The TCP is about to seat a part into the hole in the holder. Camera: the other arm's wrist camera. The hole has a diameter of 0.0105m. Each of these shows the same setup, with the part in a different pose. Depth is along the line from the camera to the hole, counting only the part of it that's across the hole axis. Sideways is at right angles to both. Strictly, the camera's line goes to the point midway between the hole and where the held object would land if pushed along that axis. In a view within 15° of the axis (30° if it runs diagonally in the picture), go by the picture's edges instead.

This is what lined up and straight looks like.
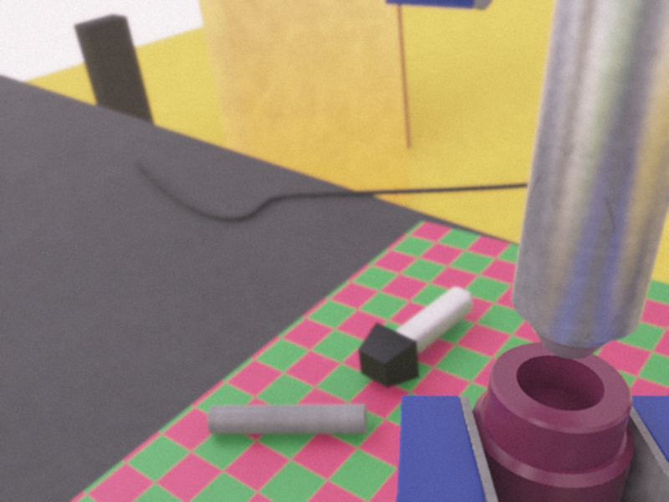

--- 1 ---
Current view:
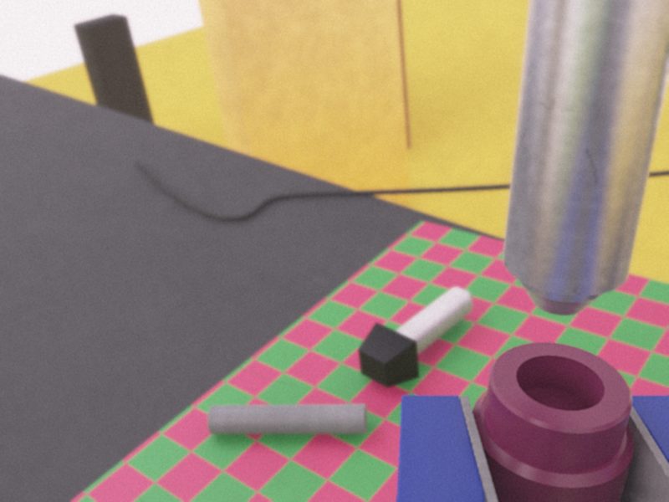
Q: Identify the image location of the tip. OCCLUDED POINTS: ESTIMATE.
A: (558, 301)

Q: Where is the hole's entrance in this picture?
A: (559, 381)
